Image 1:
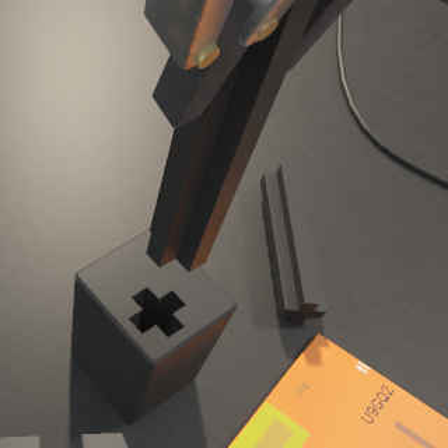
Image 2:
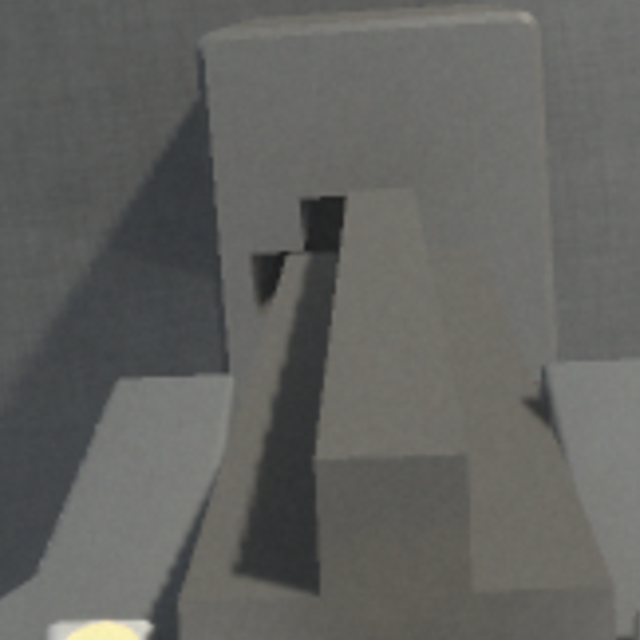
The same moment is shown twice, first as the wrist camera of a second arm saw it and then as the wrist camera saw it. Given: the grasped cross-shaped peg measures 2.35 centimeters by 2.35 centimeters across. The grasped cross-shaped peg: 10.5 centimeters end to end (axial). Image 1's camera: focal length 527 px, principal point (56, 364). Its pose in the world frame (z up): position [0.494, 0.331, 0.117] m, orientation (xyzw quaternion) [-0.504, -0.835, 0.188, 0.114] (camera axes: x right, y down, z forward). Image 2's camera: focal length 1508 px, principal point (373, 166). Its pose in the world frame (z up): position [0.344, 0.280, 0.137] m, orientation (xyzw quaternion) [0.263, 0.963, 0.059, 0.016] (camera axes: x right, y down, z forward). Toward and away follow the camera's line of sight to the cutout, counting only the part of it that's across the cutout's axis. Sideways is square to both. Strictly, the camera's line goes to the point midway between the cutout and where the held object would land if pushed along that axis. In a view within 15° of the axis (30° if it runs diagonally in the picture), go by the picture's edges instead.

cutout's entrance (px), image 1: (157, 311)
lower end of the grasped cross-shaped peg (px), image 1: (177, 246)
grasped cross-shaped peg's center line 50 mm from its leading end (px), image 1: (212, 139)
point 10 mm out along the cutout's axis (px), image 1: (161, 299)
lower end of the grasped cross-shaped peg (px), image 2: (384, 283)
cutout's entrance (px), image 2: (337, 279)
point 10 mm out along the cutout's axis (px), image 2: (335, 293)
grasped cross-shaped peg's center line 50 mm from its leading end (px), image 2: (388, 393)
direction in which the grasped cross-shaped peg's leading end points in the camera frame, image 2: [0.00, -0.12, 0.99]
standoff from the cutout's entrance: 3.3 cm
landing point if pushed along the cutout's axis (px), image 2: (382, 237)
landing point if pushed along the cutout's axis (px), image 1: (161, 294)
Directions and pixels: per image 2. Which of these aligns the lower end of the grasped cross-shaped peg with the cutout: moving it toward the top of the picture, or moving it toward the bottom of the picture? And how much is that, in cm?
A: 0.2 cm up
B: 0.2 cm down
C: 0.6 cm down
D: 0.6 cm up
C
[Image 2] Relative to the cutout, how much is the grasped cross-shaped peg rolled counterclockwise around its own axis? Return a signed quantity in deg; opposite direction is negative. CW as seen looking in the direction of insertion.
-2
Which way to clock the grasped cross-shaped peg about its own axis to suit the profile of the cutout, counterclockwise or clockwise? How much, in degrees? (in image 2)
counterclockwise, 2 degrees
